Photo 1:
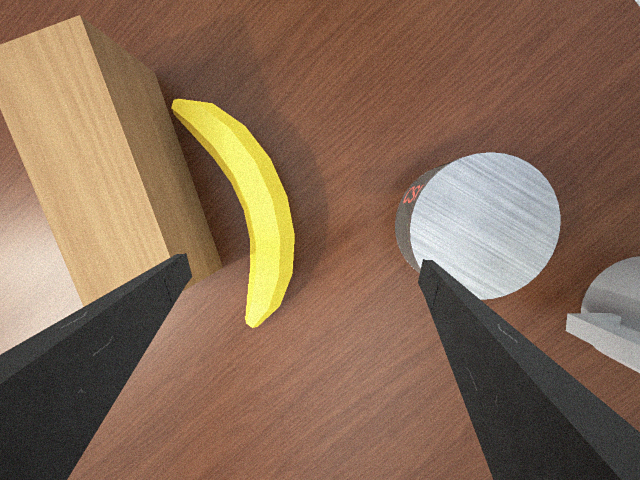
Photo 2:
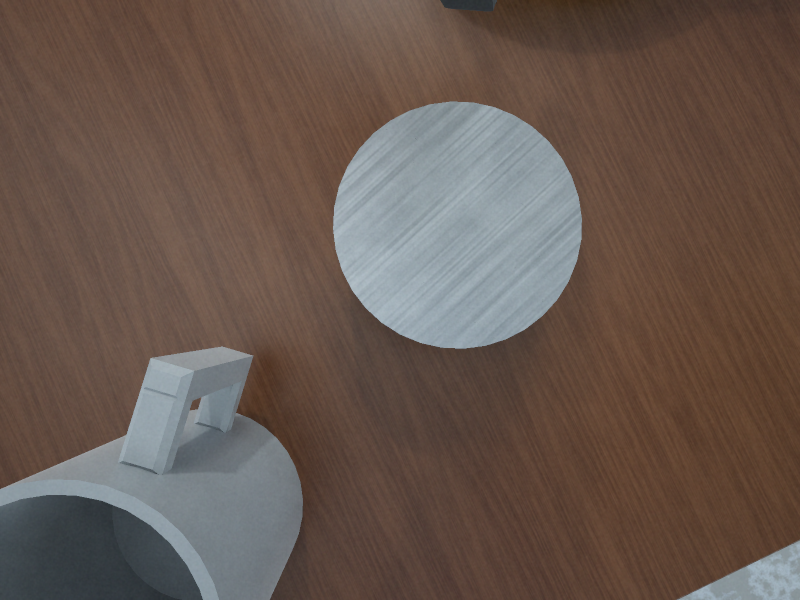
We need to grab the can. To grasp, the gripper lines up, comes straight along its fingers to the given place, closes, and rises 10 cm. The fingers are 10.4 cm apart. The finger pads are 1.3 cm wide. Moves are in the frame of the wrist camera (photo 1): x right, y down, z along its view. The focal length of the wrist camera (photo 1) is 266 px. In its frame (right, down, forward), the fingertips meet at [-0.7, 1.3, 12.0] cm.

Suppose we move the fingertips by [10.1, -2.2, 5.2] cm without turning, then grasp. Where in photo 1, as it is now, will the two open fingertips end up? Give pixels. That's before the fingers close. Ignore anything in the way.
[384, 223] and [548, 226]

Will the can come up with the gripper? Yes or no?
Yes

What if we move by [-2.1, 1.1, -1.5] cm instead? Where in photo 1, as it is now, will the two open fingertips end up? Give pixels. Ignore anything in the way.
[118, 296] and [381, 303]

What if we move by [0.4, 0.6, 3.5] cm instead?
[225, 270] and [403, 274]

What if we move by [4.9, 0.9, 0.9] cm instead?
[299, 281] and [515, 287]

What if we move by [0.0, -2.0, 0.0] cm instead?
[189, 220] and [420, 225]
